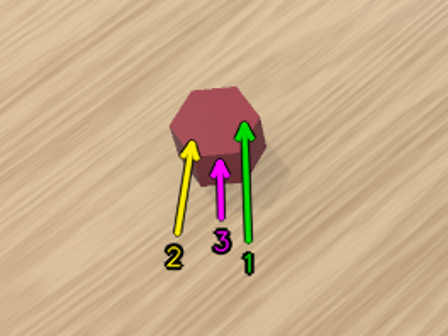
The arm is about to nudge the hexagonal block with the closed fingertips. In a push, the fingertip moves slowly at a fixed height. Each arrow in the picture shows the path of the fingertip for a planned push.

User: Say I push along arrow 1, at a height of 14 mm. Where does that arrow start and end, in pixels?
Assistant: From (248, 240) to (244, 125)

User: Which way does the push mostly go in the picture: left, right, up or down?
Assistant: up

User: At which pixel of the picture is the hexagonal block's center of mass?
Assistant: (218, 136)

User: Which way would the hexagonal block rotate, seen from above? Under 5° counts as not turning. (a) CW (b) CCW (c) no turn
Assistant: b
